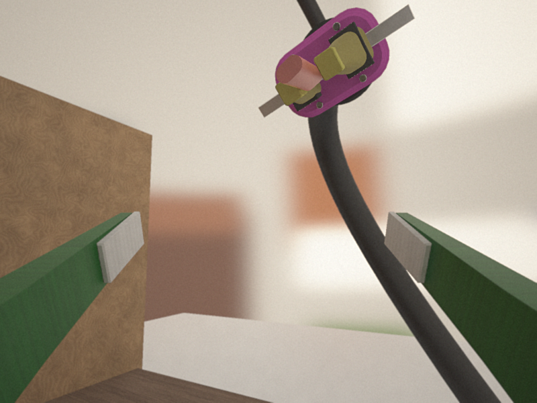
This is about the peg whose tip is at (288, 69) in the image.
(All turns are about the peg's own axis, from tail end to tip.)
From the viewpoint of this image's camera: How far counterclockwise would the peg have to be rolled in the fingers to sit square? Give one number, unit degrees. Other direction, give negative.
-10.2
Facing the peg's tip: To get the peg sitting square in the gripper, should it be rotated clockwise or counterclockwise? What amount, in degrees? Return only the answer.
clockwise, 10.2°
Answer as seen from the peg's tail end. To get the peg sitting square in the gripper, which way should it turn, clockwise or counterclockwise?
counterclockwise
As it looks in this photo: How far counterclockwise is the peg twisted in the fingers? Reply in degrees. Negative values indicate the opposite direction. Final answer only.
10.2
